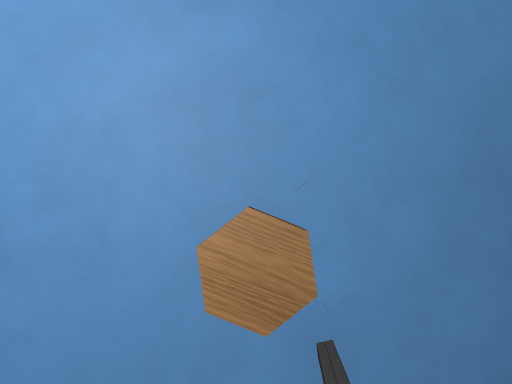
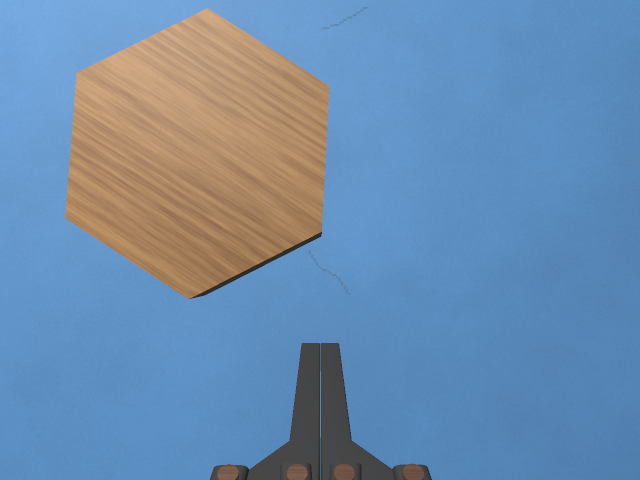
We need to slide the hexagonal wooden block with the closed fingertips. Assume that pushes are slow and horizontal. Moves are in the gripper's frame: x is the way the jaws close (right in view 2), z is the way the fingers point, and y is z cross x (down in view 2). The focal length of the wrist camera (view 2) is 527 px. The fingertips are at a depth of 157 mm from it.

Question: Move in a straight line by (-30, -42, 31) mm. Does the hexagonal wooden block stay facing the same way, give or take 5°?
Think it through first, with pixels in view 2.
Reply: The push goes from (320, 364) to (221, 190).
In view 2, it goes mostly up.
The center of mass is at (206, 159).
The push's line passes through the center of mass.
Pushing up, through the center of mass, slides it with almost no turn.
Answer: Yes.

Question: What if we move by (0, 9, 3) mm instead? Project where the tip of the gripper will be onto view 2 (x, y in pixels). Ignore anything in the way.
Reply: (320, 379)

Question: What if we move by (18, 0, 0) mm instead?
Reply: (381, 364)

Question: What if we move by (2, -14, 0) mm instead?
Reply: (326, 328)

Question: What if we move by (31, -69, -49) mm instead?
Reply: (527, 277)
